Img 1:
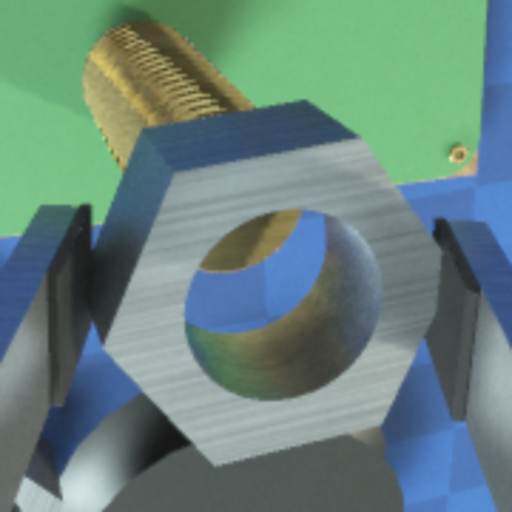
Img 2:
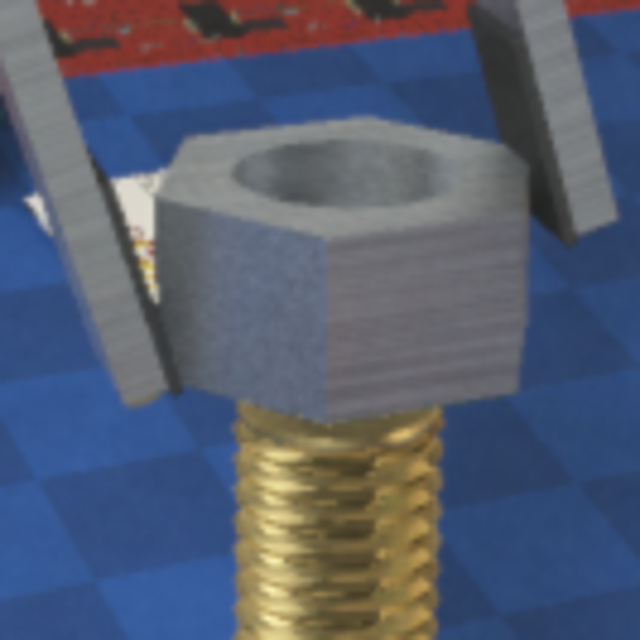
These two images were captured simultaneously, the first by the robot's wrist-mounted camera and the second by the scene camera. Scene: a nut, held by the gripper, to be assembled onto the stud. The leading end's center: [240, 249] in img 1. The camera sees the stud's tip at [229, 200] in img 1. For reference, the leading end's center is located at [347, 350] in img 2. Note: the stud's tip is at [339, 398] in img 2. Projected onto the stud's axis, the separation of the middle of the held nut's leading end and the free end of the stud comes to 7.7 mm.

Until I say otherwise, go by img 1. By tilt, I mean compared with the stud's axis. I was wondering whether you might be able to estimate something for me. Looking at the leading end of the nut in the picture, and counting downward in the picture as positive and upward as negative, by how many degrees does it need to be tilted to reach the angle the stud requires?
-3°

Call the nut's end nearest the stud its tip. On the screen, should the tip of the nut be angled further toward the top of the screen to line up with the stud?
Yes

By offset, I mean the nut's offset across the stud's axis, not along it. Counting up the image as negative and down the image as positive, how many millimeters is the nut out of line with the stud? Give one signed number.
+4.3 mm

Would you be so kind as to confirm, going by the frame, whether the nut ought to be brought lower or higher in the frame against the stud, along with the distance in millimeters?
Higher, 4.3 mm
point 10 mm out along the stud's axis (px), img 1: [248, 226]
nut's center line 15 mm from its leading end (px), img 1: [272, 291]
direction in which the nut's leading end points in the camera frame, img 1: [-0.27, -0.34, 0.90]
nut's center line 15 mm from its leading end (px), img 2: [348, 221]
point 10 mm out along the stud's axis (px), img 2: [340, 316]
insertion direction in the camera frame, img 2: [-0.04, 0.90, 0.43]
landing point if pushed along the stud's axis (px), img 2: [347, 414]
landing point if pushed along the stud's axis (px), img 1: [226, 228]

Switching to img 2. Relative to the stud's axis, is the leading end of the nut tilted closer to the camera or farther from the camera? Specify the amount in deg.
3 deg closer

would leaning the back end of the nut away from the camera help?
no
